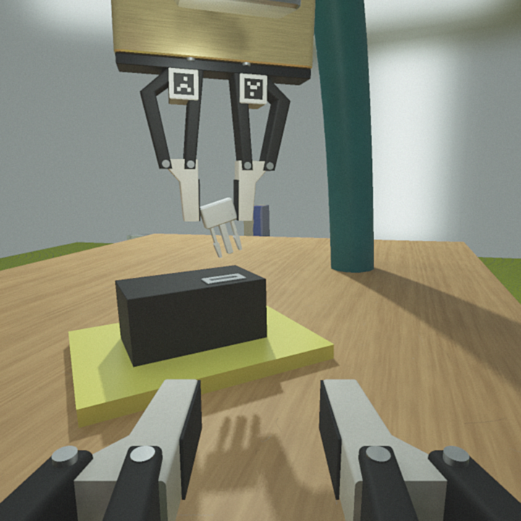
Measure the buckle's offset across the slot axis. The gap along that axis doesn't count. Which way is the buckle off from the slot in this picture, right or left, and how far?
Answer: Right, 5.2 mm
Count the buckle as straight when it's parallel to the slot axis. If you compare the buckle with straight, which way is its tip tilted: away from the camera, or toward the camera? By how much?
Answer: Away from the camera, 6 degrees
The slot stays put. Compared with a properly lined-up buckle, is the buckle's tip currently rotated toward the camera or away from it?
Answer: The tip is rotated 6° away from the camera.
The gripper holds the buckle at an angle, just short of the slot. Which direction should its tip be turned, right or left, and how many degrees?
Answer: Left, 14 degrees
